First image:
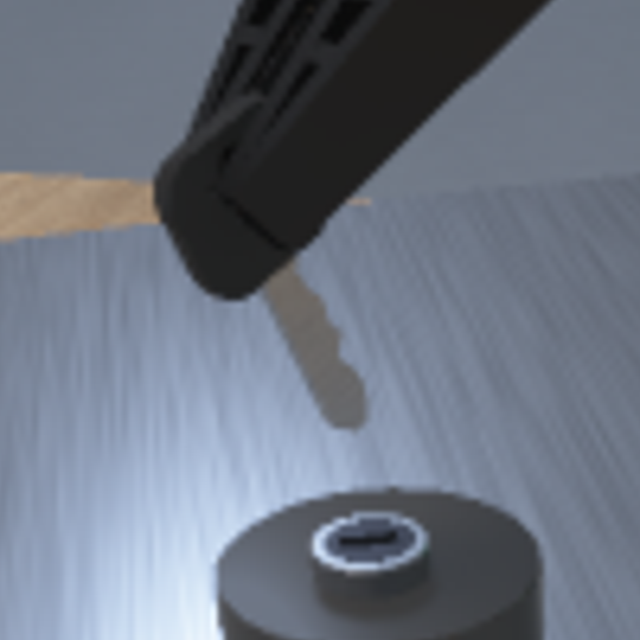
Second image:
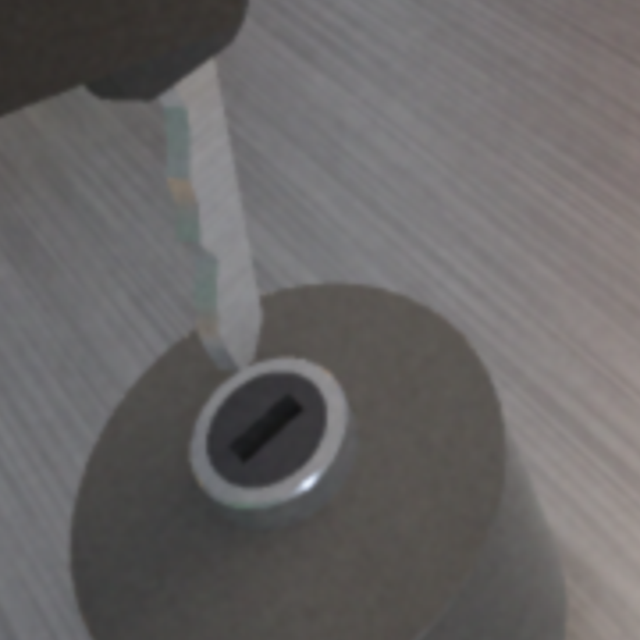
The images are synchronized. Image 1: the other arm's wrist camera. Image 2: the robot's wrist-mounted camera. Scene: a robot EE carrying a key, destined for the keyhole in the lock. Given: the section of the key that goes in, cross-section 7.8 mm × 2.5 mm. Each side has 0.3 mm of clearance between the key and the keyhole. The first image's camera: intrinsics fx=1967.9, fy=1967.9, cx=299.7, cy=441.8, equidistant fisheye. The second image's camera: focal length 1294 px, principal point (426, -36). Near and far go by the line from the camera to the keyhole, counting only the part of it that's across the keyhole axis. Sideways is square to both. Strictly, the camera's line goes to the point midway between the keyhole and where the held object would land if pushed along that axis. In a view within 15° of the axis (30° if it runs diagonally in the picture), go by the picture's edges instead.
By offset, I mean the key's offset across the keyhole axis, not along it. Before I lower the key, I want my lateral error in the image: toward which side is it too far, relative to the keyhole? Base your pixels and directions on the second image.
The right.
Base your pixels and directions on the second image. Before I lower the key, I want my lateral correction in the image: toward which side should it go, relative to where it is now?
The left.
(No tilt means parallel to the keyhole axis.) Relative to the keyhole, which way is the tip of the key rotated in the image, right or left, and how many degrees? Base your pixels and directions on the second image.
Left, 16.9 degrees
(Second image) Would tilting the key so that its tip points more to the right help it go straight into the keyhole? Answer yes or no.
yes
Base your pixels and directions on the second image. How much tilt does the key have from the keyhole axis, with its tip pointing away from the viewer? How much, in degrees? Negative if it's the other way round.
-15.7
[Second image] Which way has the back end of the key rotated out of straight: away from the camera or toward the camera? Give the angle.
Away from the camera, 15.7°
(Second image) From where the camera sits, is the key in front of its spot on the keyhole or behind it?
in front
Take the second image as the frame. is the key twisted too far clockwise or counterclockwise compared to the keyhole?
counterclockwise
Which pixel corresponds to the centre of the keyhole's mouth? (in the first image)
(369, 540)
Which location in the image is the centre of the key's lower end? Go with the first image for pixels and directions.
(357, 423)
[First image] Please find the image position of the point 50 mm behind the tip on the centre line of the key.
(223, 154)
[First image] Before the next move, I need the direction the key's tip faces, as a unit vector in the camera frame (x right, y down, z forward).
[0.37, 0.70, 0.61]
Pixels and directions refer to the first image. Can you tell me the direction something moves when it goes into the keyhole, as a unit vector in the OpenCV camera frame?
[0.08, 0.90, 0.43]
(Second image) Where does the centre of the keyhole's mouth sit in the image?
(266, 427)
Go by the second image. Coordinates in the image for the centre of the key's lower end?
(236, 363)
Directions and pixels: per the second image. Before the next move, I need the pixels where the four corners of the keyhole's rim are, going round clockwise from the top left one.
(228, 446), (288, 392), (305, 409), (244, 464)
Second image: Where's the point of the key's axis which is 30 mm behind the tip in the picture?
(180, 80)
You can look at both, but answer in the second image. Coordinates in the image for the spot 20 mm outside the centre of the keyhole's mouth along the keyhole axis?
(200, 320)
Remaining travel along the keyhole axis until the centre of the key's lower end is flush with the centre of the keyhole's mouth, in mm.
17.0 mm
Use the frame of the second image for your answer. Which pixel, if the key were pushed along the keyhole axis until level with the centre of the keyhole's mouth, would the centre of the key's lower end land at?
(291, 453)
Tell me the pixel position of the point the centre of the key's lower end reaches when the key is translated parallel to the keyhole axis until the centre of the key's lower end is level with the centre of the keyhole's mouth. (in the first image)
(364, 526)
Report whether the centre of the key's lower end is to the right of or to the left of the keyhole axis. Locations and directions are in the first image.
left
